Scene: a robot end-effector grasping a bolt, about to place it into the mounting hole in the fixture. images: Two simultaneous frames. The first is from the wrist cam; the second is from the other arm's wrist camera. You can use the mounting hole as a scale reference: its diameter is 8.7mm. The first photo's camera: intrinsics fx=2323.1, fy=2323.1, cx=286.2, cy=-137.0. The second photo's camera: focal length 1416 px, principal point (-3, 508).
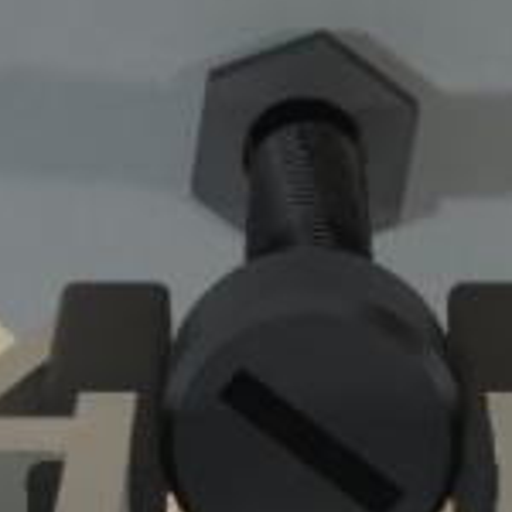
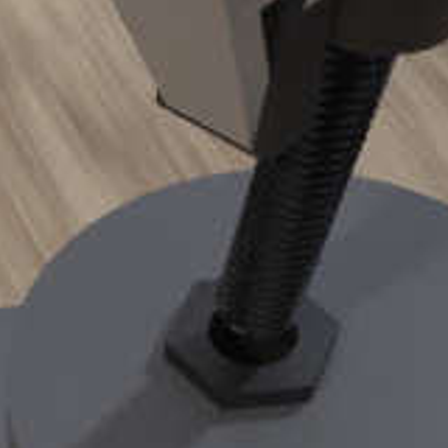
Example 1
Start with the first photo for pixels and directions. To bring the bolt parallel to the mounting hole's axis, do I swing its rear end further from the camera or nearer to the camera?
Further

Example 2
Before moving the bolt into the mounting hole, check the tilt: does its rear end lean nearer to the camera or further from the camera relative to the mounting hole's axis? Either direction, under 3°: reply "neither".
Nearer
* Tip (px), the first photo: (307, 176)
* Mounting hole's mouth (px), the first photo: (304, 154)
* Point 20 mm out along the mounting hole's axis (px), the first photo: (306, 286)
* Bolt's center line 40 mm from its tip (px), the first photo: (311, 409)
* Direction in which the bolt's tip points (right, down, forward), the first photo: [0.00, -0.16, 0.99]
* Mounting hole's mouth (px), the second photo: (252, 332)
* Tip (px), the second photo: (255, 307)
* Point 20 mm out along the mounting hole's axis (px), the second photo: (280, 172)
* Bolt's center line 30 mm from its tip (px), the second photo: (340, 58)
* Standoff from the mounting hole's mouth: 4 mm
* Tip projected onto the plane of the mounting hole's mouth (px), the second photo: (251, 333)
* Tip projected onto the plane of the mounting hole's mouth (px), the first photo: (307, 154)

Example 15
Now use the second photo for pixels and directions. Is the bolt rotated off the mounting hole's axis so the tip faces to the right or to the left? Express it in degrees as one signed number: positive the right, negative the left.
-5.9

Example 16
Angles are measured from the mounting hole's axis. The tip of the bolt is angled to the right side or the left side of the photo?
It is angled to the left side.

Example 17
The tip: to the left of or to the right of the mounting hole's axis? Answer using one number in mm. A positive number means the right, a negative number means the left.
0
